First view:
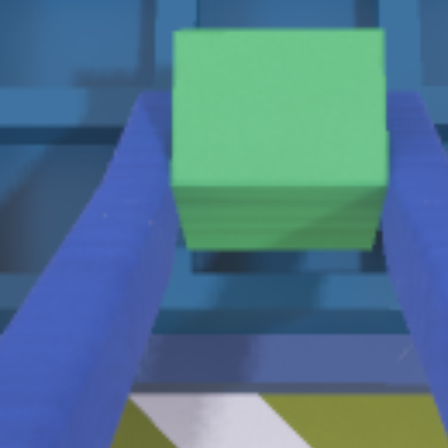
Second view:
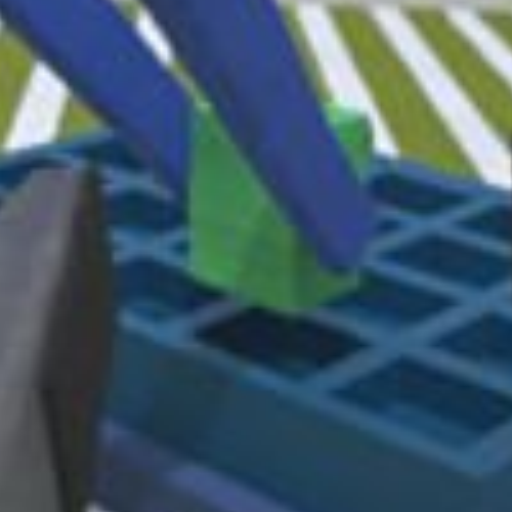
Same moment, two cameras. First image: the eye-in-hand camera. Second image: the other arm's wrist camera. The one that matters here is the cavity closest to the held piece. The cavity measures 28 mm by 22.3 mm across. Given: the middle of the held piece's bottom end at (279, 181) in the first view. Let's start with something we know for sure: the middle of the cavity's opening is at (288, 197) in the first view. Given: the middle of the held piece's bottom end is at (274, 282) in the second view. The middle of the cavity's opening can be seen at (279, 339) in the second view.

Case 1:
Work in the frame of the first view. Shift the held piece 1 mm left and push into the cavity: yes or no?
No. That move goes the wrong way. Move the held piece 1 mm right. Then guide it straight in.
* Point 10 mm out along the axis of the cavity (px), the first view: (288, 178)
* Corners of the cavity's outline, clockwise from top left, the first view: (193, 125), (382, 124), (387, 273), (190, 273)
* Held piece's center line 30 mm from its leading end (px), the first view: (279, 112)
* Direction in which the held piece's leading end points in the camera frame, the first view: [0.03, 0.35, 0.94]
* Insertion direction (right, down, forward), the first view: [0.03, 0.35, 0.94]
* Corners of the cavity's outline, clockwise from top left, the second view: (182, 334), (264, 300), (377, 344), (297, 382)
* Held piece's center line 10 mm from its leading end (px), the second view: (276, 230)
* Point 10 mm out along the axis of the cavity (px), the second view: (282, 288)
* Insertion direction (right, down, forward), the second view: [-0.05, 0.97, 0.26]
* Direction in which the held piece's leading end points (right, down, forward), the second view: [-0.05, 0.97, 0.26]
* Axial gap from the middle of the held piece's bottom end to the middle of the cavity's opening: 11 mm
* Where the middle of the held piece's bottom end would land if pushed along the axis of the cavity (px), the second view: (272, 338)
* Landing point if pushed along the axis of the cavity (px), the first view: (279, 202)
